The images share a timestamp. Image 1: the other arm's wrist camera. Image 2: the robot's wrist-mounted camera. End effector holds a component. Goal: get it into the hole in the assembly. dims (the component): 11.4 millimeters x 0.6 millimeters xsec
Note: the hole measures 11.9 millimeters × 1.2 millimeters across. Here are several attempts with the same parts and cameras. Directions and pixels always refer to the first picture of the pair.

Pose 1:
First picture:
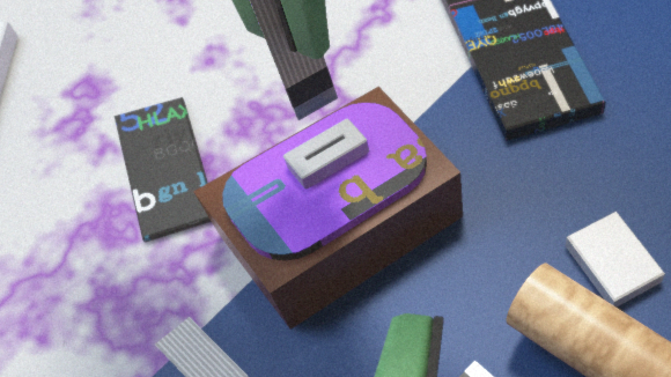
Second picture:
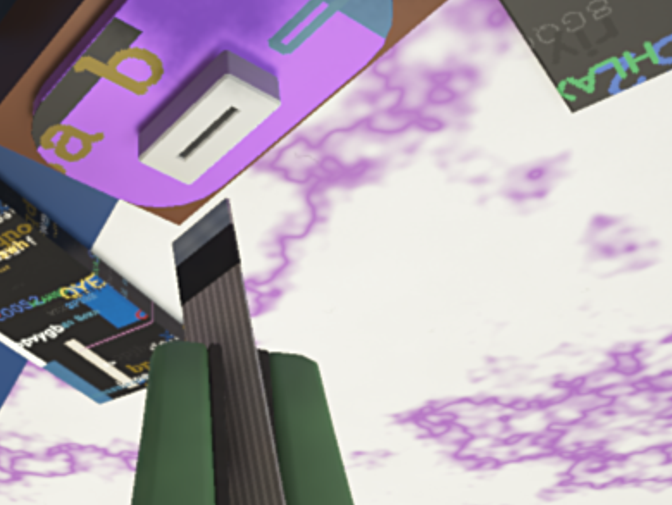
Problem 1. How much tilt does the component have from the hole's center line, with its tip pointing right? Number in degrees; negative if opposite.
+3
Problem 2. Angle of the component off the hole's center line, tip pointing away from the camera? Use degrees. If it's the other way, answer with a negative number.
-7
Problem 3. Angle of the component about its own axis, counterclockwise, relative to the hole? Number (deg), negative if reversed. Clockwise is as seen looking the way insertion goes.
0
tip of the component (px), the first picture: [317, 108]
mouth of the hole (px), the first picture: [325, 147]

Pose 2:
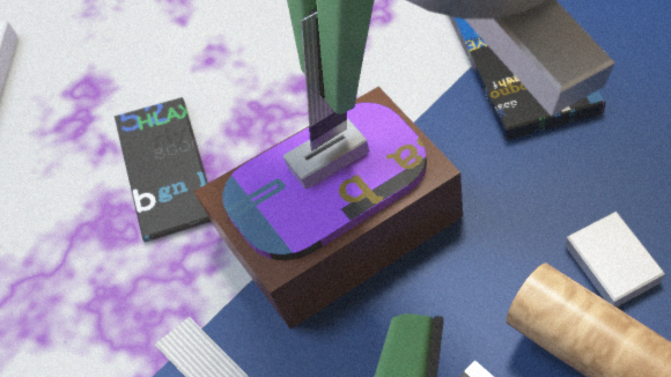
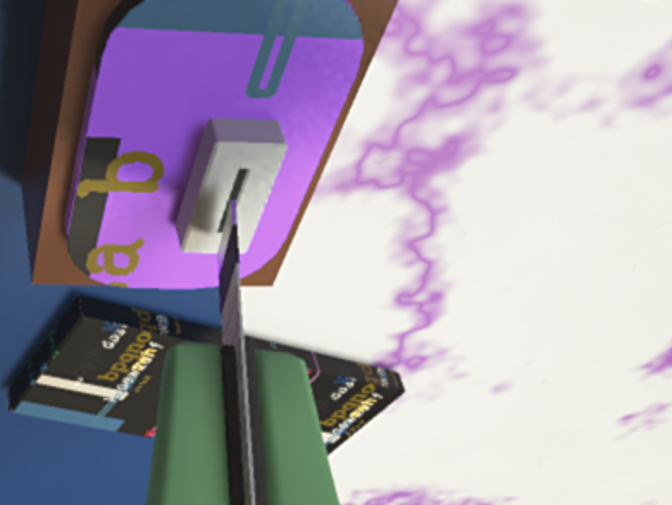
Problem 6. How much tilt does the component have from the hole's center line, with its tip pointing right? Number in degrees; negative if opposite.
-8
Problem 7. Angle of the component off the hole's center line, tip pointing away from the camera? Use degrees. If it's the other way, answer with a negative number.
+5
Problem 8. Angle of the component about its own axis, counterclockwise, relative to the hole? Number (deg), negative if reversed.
+6
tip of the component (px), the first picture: [328, 139]
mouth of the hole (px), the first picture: [325, 147]

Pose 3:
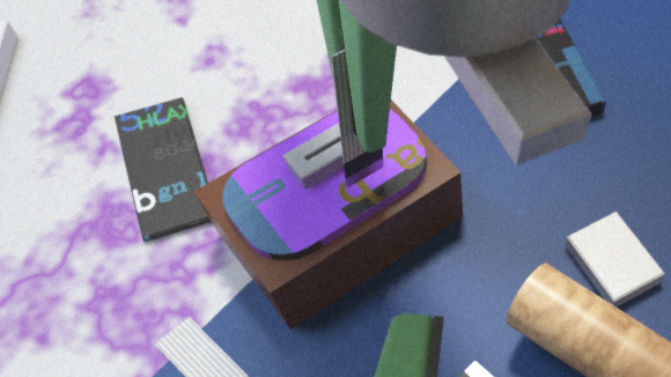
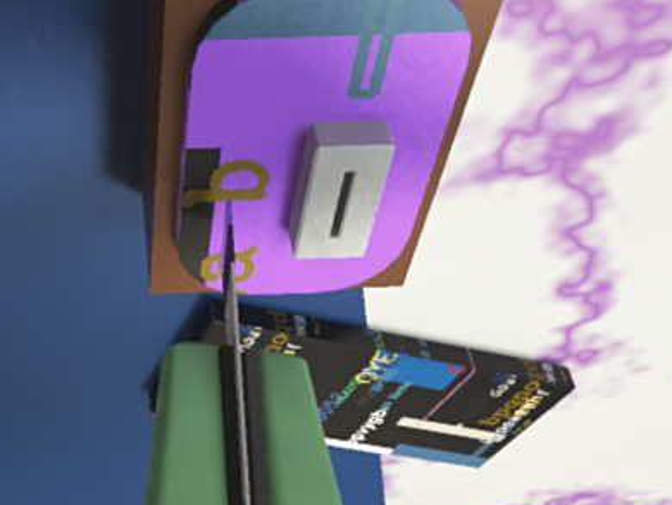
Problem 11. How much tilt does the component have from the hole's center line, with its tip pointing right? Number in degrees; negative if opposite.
-6
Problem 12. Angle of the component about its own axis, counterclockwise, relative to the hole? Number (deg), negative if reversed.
+2
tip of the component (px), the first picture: [364, 176]
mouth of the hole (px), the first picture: [325, 147]

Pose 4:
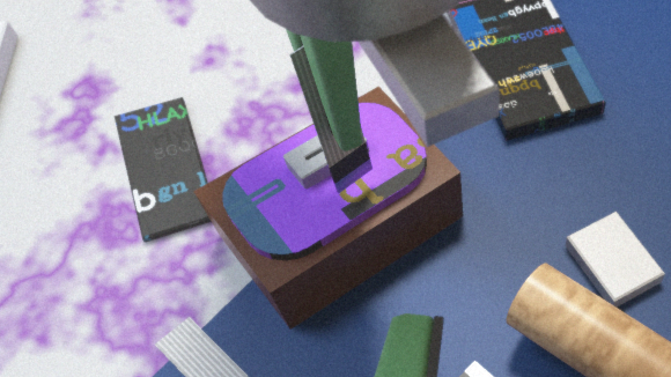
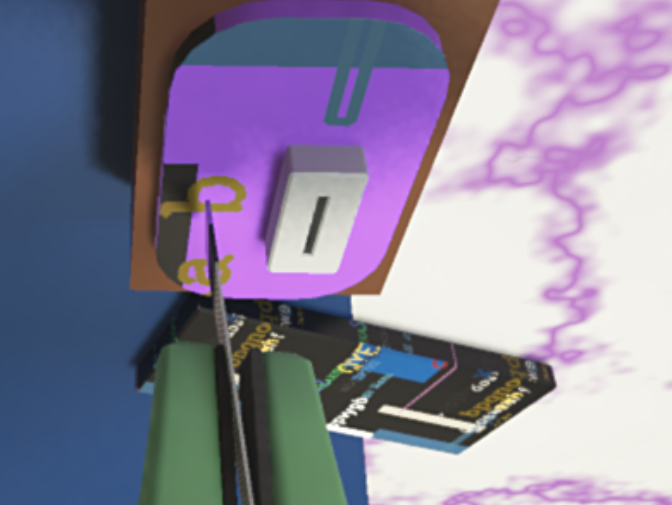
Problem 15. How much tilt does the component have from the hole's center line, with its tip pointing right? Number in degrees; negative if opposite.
+1
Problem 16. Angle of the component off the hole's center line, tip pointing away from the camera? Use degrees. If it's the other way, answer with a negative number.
-4
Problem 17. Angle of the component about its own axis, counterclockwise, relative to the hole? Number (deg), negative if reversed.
+6
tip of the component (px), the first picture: [355, 180]
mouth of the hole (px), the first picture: [325, 147]
